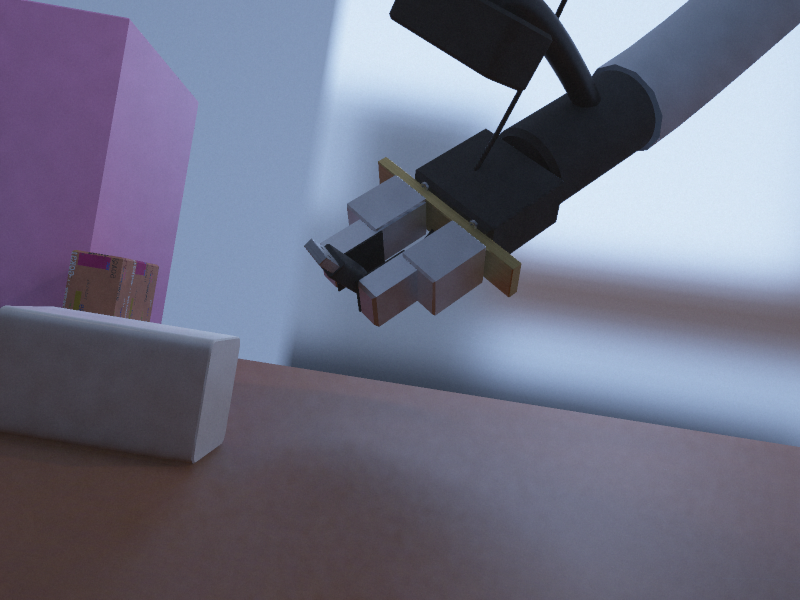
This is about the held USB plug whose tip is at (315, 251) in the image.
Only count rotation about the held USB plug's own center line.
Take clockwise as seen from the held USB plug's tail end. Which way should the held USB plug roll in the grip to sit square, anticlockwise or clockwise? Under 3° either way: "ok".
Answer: Clockwise

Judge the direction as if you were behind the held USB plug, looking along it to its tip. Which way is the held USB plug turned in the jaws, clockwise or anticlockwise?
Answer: Anticlockwise

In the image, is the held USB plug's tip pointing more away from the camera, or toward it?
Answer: Toward
